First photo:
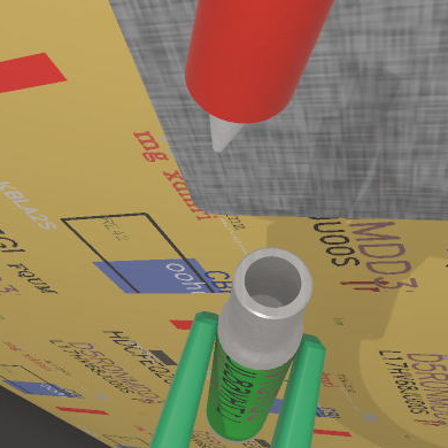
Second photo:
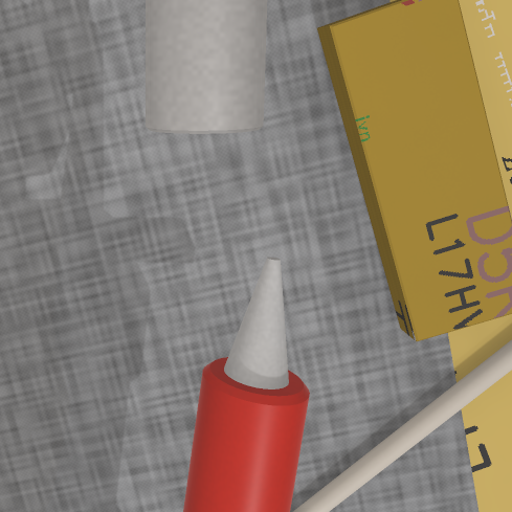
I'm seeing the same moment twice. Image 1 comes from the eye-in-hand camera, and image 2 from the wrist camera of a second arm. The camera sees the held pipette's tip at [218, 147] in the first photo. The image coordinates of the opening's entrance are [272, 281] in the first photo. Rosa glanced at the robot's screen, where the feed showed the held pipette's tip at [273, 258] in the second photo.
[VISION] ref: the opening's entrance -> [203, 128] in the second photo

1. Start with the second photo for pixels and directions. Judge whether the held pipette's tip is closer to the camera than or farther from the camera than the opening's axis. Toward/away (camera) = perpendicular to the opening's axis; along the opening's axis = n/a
farther
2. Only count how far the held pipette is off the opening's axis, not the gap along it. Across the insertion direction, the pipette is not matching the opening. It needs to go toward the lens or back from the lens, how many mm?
Toward the lens, 16.0 mm.
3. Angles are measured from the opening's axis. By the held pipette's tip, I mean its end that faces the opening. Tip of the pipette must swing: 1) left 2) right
1
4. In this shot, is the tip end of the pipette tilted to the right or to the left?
It's tilted to the right.
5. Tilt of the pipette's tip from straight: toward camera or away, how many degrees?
Away, 3°
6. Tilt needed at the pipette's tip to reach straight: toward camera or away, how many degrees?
Toward, 3°
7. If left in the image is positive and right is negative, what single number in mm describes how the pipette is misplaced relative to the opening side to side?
-9.6 mm
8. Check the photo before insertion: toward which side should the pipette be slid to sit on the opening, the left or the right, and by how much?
The left, 9.6 mm
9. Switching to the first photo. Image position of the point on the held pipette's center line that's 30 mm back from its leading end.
[255, 26]
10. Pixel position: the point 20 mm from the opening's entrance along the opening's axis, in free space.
[287, 231]
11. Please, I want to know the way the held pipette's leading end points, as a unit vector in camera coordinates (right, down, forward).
[-0.02, 0.37, 0.93]
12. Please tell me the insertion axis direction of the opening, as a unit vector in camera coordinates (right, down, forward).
[0.09, 0.42, 0.90]
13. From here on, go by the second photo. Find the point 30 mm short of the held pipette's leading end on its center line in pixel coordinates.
[245, 444]
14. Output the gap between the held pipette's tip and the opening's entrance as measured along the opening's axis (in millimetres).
20.8 mm
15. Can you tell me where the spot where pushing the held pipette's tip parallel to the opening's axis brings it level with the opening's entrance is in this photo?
[278, 118]
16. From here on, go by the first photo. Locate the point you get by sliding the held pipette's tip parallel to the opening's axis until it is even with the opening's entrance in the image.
[213, 207]
